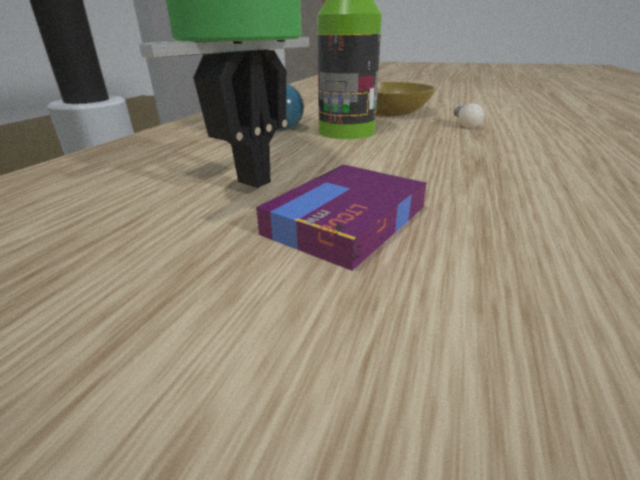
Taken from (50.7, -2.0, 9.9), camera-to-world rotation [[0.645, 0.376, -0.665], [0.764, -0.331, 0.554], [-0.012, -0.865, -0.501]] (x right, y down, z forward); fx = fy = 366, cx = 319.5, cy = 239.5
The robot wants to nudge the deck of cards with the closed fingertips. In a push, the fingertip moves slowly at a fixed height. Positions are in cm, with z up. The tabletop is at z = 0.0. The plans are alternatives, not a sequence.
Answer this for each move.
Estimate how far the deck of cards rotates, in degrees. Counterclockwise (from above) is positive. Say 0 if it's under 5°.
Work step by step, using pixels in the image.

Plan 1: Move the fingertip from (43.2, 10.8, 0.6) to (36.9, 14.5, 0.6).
Center of mass: (346, 207)
Path: (431, 262) to (381, 198)
Looking along the push, its line passes 2.6 cm right of the center of mass.
Pushing on the right turns it counterclockwise.
Answer: 25

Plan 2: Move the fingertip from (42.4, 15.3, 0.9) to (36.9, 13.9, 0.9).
Center of mass: (346, 207)
Path: (470, 220) to (375, 196)
Looking along the push, its line passes 2.3 cm right of the center of mass.
Pushing on the right turns it counterclockwise.
Answer: 25

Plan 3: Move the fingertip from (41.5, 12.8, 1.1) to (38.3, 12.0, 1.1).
Center of mass: (346, 207)
Path: (428, 226) to (371, 210)
Looking along the push, its line passes 0.1 cm right of the center of mass.
That leaves almost no lever to turn it.
Answer: 0

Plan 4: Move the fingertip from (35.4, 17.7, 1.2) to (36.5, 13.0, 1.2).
Center of mass: (346, 207)
Path: (396, 171) to (360, 194)
Looking along the push, its line passes 0.1 cm left of the center of mass.
That leaves almost no lever to turn it.
Answer: 0

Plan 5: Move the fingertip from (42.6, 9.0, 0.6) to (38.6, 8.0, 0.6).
Center of mass: (346, 207)
Path: (394, 270) to (318, 243)
Looking along the push, its line passes 3.9 cm left of the center of mass.
Pushing on the left turns it clockwise.
Answer: -28

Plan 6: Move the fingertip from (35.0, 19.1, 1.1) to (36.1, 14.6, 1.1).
Center of mass: (346, 207)
Path: (404, 167) to (373, 187)
The line of the push goes through the center of mass.
That leaves almost no lever to turn it.
Answer: 0

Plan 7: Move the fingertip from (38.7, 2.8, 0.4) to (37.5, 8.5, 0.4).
Center of mass: (346, 207)
Path: (225, 289) to (313, 235)
The line of the push goes through the center of mass.
That leaves almost no lever to turn it.
Answer: 0

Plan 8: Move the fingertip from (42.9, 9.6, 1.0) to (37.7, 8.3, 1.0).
Center of mass: (346, 207)
Path: (409, 260) to (313, 228)
Looking along the push, its line passes 3.3 cm left of the center of mass.
Pushing on the left turns it clockwise.
Answer: -34
